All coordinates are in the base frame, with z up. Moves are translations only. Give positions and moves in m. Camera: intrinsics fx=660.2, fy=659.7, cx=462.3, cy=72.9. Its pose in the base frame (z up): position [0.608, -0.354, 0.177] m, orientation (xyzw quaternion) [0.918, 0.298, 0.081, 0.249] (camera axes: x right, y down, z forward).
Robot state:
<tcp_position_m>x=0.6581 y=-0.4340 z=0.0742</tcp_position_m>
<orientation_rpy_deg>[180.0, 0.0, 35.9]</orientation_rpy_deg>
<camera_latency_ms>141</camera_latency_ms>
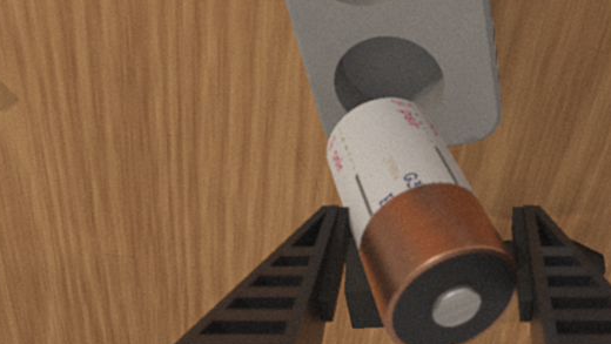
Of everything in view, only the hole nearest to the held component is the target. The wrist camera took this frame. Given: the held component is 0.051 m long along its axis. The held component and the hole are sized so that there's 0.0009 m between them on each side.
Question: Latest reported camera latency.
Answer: 141 ms
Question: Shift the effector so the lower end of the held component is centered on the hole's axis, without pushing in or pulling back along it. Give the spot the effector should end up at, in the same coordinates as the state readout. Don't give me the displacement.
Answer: x=0.6544 y=-0.4271 z=0.0742
